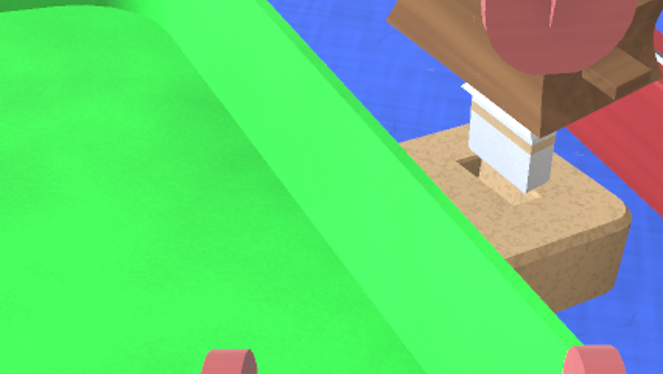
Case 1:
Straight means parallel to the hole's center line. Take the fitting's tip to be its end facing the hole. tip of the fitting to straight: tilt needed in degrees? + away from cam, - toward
-10°
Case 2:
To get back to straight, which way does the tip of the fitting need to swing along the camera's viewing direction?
Toward the camera
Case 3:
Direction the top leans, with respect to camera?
Toward the camera.
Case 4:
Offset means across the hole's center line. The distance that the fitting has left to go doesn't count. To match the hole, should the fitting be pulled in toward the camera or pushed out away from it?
Pushed out
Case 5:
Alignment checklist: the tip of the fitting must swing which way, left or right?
left
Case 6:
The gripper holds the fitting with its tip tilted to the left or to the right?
The tip is tilted to the right.
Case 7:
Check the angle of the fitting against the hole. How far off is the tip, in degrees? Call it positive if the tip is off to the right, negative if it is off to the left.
+4°
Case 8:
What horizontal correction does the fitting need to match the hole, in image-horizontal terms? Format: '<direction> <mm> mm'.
left 1.4 mm
